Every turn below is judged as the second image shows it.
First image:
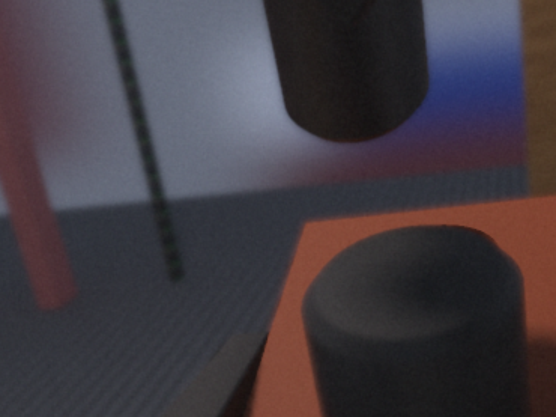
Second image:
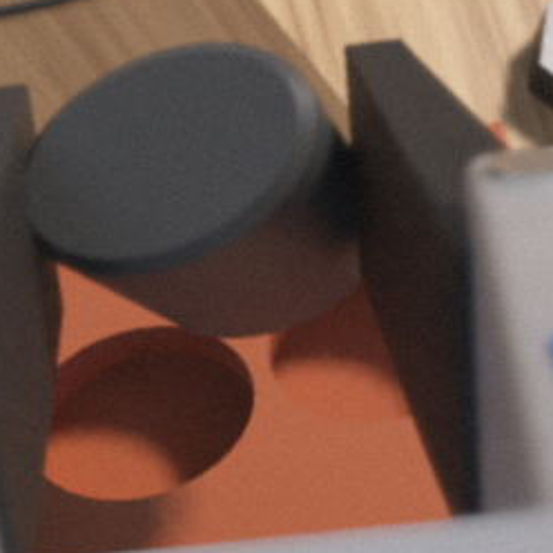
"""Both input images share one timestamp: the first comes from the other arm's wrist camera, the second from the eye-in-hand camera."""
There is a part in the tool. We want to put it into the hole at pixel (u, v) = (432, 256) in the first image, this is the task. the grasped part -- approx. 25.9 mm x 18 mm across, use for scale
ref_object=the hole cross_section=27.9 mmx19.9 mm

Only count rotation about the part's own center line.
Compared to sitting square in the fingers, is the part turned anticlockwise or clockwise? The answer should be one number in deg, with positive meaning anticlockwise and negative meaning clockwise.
11.8
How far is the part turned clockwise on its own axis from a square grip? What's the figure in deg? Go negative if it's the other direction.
-11.8
